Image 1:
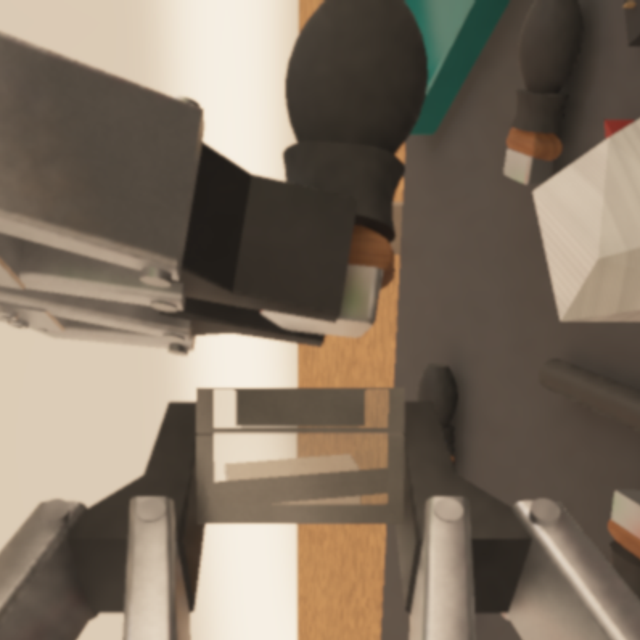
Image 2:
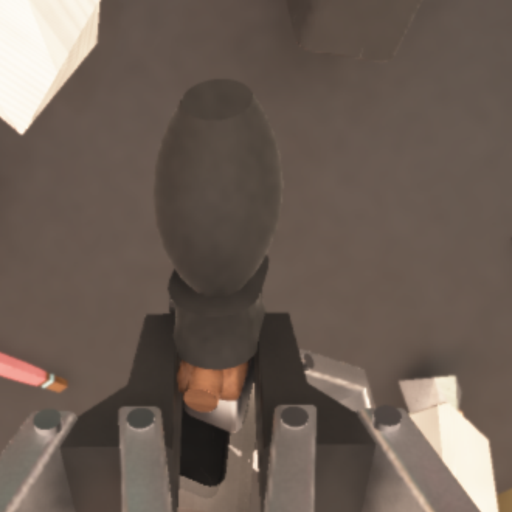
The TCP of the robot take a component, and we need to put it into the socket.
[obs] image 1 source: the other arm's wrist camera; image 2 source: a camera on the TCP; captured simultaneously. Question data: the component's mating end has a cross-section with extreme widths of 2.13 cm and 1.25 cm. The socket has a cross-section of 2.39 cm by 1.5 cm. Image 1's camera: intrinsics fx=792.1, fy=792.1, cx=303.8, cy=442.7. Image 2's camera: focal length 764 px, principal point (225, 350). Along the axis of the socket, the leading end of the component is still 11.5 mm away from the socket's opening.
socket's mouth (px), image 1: (300, 388)
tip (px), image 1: (318, 325)
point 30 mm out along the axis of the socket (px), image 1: (300, 228)
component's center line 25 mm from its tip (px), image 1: (338, 196)
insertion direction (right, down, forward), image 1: [0.00, 1.00, 0.06]
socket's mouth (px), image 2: (192, 431)
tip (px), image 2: (220, 392)
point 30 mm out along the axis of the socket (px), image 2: (209, 349)
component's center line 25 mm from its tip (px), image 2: (219, 300)
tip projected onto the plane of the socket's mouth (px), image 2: (213, 420)
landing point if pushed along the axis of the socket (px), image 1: (318, 388)

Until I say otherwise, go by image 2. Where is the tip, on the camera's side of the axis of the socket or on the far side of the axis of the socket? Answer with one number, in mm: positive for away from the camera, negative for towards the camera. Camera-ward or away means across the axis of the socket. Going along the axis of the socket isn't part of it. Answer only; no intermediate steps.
+4

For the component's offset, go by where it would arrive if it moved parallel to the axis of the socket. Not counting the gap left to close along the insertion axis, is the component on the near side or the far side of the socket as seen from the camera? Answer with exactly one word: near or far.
far

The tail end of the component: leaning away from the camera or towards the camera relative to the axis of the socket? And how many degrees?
8° away

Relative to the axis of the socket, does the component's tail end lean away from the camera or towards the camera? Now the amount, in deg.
8° away

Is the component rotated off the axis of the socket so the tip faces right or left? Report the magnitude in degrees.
10° right

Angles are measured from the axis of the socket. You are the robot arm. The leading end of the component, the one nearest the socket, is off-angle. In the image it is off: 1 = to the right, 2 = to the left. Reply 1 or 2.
1

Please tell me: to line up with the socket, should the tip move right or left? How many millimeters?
4 mm left

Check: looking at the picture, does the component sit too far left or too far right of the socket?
Too far right

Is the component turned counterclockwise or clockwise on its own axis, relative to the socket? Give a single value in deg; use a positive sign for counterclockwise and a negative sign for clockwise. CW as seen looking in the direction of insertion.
-8
